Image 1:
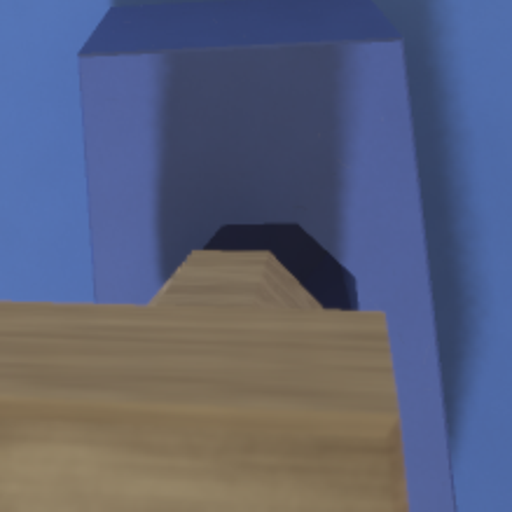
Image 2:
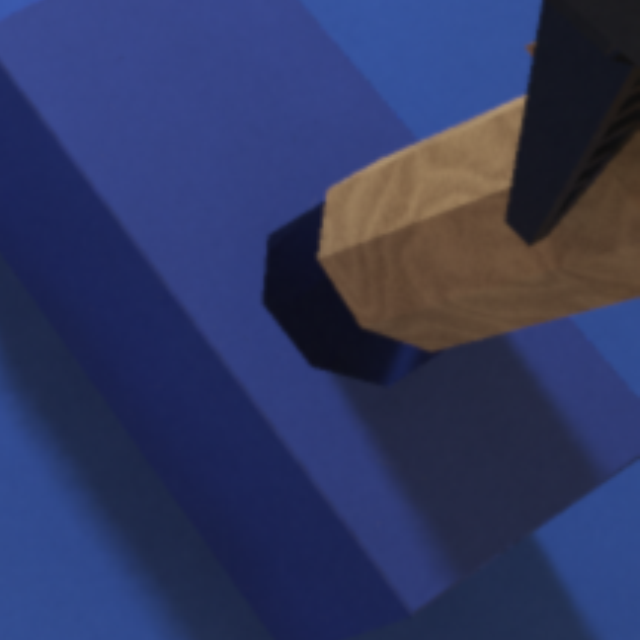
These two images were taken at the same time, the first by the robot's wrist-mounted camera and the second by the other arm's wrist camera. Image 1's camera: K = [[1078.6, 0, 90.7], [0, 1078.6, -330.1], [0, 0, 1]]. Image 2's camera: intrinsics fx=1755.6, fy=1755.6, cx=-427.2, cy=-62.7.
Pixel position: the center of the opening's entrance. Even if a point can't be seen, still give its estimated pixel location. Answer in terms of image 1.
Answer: [268, 320]

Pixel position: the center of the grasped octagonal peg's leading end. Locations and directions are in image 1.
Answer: [237, 356]

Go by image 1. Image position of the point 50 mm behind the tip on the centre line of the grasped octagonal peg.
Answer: [191, 495]

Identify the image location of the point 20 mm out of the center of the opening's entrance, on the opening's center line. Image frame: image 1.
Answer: [272, 386]

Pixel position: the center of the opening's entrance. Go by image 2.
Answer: [354, 291]

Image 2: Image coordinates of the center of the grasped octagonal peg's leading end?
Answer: [405, 253]

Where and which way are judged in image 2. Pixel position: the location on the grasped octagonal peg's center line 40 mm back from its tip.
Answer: [590, 188]

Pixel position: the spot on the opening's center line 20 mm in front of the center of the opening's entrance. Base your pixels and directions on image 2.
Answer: [410, 249]

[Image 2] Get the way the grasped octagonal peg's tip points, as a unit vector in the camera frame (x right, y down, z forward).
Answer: [-0.16, 0.37, 0.91]

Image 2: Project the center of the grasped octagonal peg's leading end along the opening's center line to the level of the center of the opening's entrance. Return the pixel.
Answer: [376, 275]

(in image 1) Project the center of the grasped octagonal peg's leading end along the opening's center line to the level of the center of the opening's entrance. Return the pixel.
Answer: [236, 323]

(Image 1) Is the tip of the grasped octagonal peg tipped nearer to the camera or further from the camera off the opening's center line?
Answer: Further

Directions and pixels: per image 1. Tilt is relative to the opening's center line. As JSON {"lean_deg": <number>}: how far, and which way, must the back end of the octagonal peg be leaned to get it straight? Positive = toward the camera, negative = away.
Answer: {"lean_deg": -10}

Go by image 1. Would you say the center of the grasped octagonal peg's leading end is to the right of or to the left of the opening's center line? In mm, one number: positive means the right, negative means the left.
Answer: -5

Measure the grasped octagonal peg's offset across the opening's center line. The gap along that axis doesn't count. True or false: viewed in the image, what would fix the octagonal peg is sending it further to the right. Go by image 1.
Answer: True

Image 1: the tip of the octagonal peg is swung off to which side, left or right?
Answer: right

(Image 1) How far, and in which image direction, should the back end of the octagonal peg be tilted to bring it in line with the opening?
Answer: 5° to the right

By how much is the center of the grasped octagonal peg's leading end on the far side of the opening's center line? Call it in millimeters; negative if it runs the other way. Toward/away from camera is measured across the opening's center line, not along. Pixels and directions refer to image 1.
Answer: 1

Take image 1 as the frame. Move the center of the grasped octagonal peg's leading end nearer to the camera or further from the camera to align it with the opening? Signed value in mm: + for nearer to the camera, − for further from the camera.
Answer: 1
